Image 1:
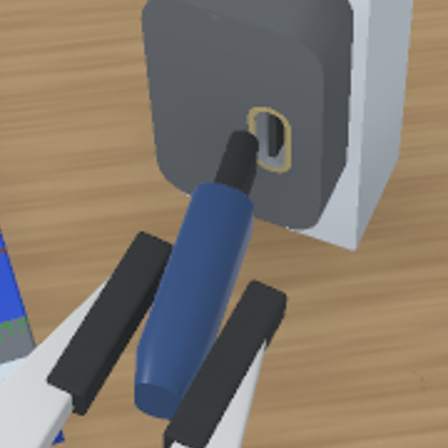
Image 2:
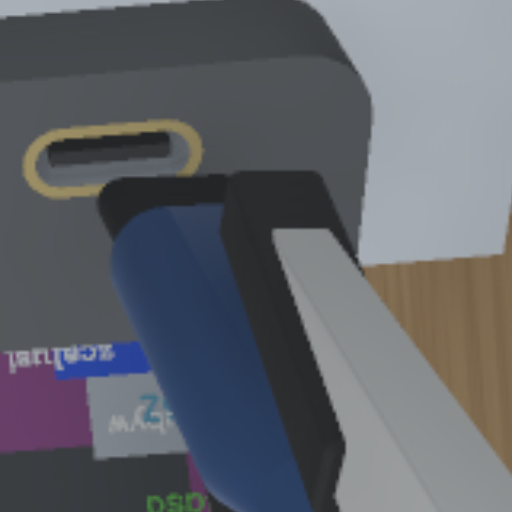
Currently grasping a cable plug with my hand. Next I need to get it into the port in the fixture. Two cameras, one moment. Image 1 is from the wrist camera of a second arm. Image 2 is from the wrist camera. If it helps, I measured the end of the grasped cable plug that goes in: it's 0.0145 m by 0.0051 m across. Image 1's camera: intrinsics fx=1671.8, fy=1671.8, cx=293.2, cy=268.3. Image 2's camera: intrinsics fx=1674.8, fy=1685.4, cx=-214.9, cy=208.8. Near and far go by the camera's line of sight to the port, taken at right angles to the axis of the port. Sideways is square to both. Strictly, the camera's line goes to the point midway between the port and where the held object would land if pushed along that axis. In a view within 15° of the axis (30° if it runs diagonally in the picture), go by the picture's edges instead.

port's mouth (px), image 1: [269, 140]
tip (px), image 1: [243, 154]
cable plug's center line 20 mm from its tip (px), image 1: [210, 249]
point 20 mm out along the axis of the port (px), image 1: [222, 230]
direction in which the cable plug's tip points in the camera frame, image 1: [0.26, -0.83, 0.50]
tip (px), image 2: [170, 198]
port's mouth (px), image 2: [112, 159]
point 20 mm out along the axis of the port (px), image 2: [154, 279]
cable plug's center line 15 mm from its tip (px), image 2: [212, 270]
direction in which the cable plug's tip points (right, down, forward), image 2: [-0.04, -0.43, 0.90]
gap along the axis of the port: 1 mm
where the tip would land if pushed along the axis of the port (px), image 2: [169, 195]
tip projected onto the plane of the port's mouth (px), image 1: [245, 151]

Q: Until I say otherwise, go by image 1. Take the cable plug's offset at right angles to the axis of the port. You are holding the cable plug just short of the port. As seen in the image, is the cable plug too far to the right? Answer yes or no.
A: No

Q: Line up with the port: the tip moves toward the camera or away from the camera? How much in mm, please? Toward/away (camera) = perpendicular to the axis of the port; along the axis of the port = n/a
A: 7 mm toward

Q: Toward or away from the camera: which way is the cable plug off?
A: Away from the camera

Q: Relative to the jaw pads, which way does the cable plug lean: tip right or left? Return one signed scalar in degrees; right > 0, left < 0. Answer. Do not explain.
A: -9

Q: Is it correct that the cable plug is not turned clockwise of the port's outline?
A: No

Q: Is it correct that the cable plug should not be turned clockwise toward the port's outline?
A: Yes

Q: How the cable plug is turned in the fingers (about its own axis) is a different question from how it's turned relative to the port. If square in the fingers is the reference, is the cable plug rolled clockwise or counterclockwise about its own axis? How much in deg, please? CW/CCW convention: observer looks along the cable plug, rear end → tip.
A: 0 degrees

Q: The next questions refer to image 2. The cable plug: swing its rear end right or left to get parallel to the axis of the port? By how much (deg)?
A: 4 degrees left

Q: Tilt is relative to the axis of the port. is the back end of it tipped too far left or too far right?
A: right

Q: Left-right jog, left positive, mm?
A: 4 mm
